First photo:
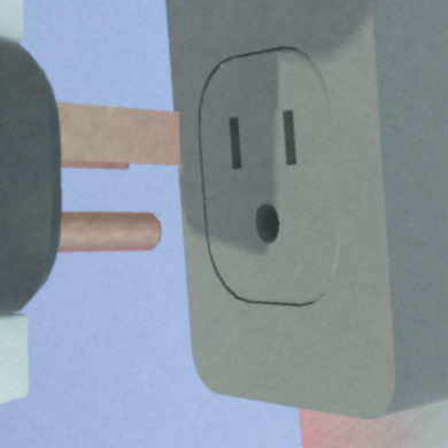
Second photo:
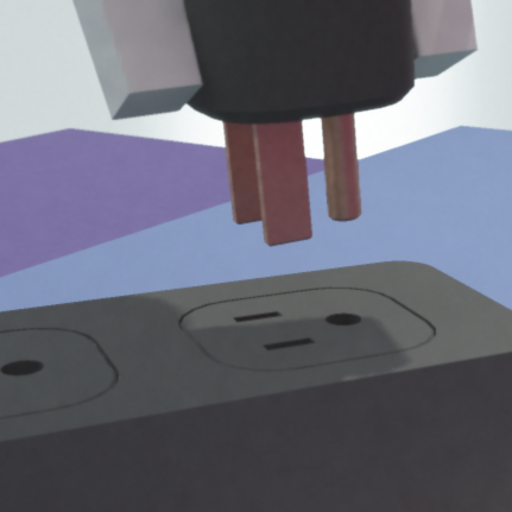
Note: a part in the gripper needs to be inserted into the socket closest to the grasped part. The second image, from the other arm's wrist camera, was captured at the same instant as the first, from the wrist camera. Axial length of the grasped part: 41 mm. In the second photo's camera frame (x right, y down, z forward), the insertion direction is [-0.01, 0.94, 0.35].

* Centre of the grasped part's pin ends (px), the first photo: [153, 183]
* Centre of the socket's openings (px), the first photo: [264, 179]
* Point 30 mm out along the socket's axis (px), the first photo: [31, 189]
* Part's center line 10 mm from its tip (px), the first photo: [71, 181]
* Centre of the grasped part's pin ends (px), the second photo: [306, 224]
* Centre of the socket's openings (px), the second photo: [306, 324]
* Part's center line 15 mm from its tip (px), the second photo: [297, 117]
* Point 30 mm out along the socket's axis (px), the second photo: [302, 115]
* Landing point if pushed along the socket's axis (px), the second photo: [308, 327]
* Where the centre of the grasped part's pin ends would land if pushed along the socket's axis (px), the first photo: [260, 178]
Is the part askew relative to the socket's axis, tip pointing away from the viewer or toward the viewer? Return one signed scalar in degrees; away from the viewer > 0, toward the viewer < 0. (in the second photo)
1
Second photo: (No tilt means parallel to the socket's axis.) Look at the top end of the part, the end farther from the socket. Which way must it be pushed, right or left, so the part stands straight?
Right
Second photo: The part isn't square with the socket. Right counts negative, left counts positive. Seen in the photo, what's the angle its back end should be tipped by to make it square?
-4°
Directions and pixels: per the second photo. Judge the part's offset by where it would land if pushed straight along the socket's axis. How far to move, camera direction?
0.9 mm away from the camera.
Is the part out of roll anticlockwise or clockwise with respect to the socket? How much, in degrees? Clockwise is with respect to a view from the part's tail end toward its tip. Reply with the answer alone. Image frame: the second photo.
0 deg
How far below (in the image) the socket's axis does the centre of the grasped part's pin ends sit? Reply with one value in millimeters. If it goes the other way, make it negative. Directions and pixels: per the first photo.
0.0
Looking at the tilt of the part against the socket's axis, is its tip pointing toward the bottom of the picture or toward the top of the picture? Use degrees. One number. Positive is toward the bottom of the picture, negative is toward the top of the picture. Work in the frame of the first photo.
4
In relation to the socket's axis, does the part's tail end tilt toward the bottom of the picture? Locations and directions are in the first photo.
No
